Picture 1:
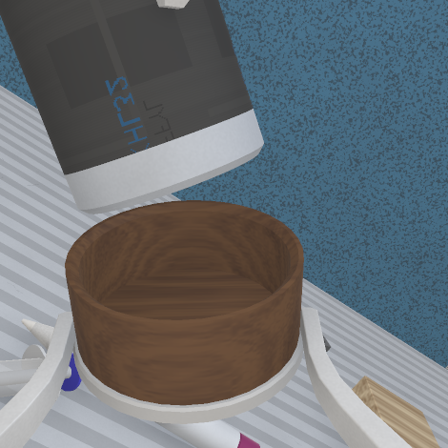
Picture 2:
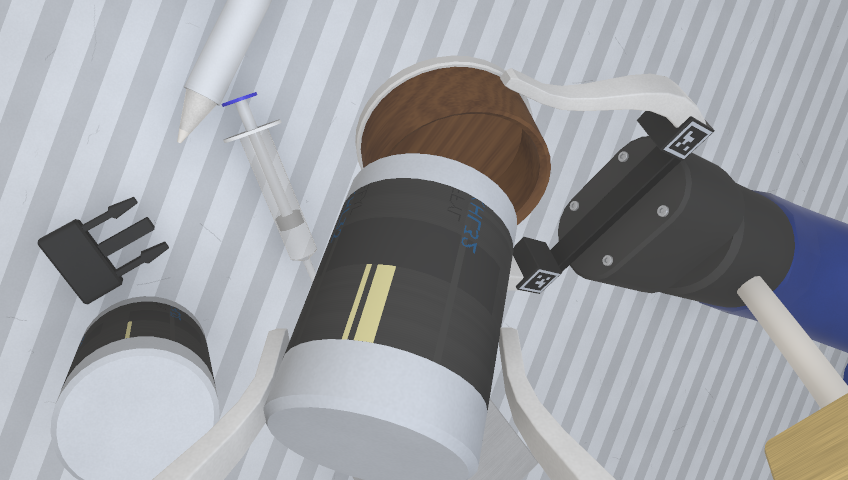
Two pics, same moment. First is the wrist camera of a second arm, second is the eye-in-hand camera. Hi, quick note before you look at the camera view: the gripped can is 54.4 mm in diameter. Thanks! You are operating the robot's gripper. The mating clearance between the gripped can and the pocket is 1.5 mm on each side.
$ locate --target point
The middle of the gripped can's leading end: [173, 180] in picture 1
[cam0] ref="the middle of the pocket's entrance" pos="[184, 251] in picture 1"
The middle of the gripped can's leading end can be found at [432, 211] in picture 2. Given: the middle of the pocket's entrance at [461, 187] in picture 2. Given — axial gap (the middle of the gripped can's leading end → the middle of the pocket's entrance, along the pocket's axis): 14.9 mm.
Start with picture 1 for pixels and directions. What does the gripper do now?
Swing the gripped can's tail end 16° right and 17° to the near side, pivoting on its leading end. Move the gripped can 2 mm right and 14 mm to the near side. Then guide it straight in.
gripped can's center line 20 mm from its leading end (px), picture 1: [148, 111]
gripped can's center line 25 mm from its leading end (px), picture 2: [415, 274]
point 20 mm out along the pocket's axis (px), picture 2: [474, 227]
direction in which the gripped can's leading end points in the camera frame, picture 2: [0.21, -0.78, 0.59]
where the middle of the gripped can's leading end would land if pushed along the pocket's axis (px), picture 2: [424, 181]
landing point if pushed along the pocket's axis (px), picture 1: [176, 227]
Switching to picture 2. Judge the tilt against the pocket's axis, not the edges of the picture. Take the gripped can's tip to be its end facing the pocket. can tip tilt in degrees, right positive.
24
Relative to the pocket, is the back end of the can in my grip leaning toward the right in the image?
No
